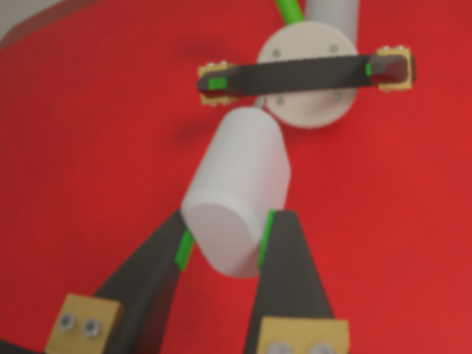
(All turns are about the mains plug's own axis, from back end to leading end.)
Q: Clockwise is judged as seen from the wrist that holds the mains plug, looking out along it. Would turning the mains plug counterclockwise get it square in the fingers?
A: No
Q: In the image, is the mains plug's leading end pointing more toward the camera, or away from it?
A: Away
